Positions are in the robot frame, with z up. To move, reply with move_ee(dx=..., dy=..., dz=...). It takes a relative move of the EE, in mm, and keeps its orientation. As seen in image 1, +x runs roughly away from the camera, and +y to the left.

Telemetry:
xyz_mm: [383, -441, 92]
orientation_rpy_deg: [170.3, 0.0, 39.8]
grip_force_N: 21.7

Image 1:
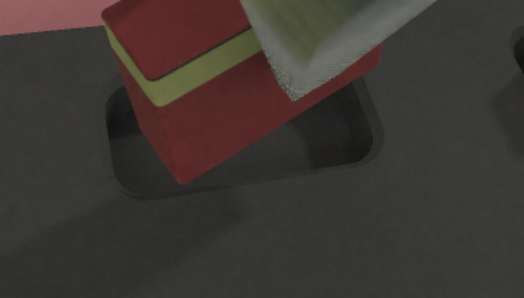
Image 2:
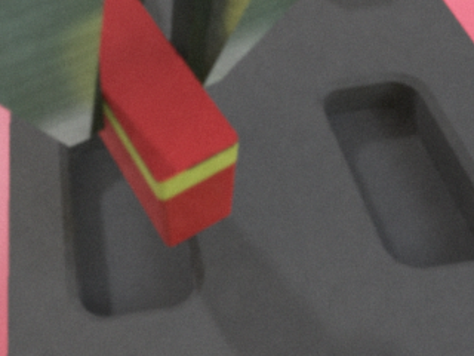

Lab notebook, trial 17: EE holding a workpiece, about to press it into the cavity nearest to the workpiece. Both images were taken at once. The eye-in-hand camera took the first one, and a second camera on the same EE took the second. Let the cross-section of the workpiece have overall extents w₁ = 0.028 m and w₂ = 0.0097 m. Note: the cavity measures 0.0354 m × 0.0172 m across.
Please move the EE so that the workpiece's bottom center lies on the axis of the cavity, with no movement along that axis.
move_ee(dx=4, dy=1, dz=0)
